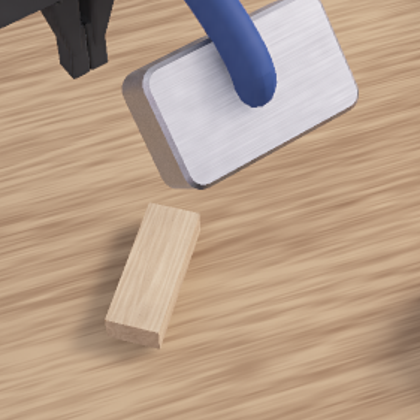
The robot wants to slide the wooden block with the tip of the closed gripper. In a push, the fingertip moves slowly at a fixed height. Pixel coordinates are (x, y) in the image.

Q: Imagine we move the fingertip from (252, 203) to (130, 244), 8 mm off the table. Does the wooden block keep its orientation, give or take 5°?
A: No
